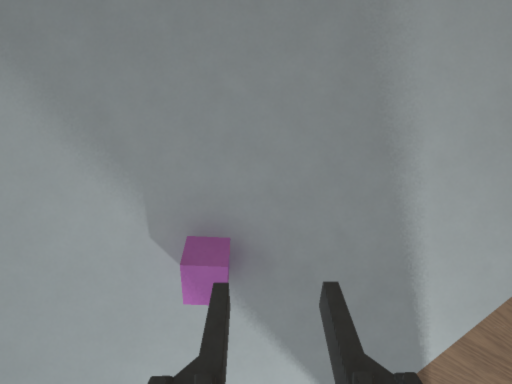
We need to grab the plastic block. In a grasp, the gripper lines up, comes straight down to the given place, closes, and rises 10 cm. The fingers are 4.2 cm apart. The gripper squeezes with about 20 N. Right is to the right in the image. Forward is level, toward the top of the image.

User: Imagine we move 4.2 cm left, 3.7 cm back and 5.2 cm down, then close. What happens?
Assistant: It's held firmly, and lifts cleanly.

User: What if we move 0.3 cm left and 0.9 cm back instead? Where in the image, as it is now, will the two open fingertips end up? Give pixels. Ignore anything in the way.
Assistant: (223, 307) and (311, 306)

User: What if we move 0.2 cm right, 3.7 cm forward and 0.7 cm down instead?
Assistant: (230, 222) and (332, 221)

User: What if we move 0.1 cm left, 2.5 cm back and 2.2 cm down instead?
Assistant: (232, 292) and (306, 291)

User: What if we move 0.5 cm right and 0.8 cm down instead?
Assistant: (241, 281) and (328, 281)

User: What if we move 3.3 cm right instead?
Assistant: (300, 294) and (391, 293)

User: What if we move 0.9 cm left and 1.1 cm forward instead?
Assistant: (207, 278) and (302, 277)
